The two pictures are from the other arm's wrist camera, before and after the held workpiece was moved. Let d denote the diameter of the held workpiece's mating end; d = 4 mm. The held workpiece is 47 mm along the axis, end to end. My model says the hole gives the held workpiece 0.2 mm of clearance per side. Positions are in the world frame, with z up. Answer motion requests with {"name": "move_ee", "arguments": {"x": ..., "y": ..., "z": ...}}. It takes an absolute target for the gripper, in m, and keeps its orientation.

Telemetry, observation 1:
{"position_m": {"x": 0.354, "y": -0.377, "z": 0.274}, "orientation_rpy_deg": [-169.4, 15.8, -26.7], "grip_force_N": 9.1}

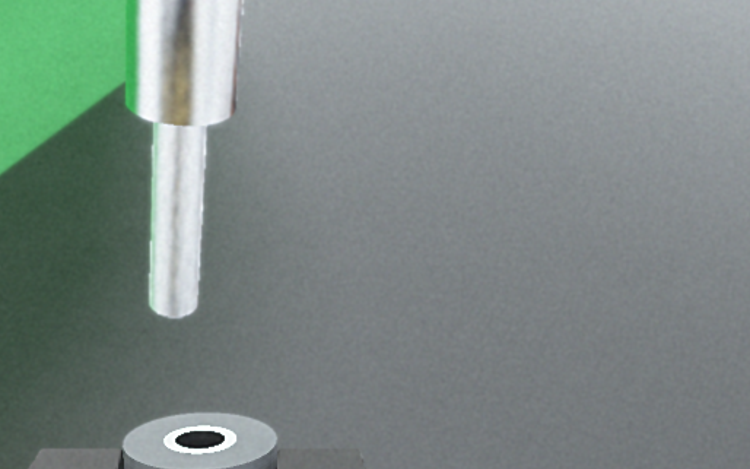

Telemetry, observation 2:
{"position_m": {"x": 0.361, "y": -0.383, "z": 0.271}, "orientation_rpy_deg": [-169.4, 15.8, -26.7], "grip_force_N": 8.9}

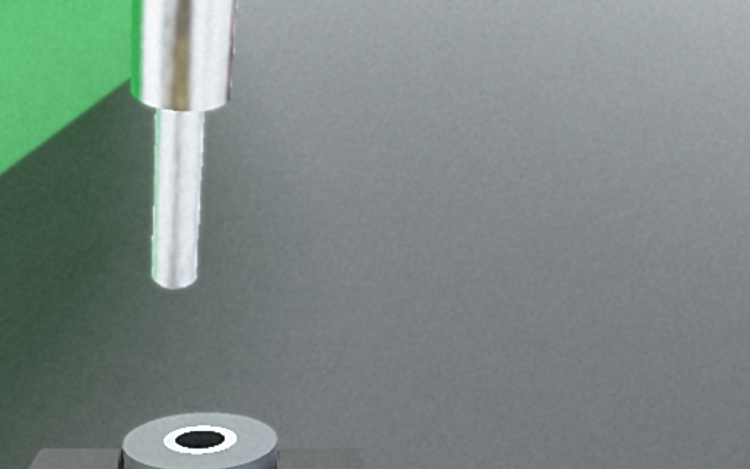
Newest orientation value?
[-169.4, 15.8, -26.7]
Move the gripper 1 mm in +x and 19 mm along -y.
{"name": "move_ee", "arguments": {"x": 0.362, "y": -0.402, "z": 0.271}}
